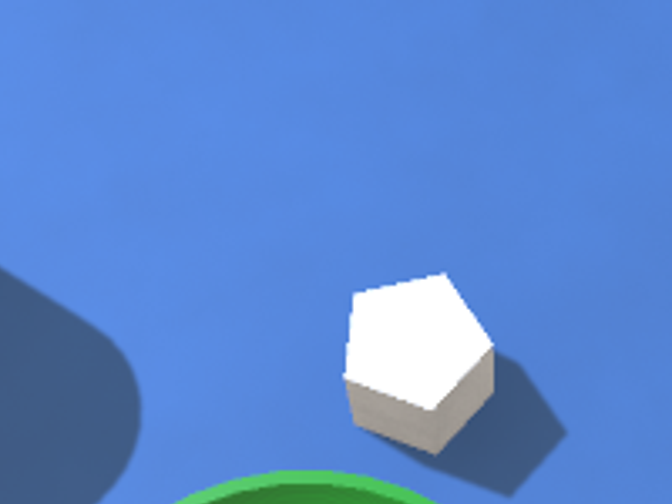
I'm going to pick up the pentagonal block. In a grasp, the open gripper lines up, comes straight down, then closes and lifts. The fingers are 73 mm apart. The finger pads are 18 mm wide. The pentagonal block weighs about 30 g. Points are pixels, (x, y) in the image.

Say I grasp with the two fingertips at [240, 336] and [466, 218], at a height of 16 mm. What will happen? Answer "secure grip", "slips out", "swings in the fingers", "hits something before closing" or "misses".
misses
